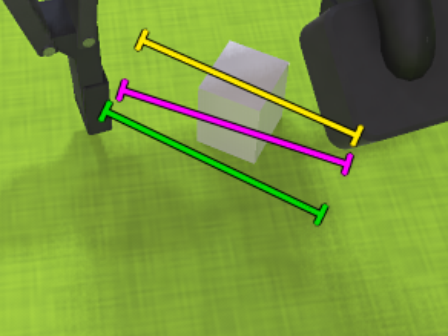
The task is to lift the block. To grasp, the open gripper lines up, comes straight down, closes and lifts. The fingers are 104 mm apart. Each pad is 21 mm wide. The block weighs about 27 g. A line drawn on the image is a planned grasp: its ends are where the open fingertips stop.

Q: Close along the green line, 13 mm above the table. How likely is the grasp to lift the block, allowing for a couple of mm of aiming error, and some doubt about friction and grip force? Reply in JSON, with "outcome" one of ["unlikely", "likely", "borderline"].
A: {"outcome": "unlikely"}
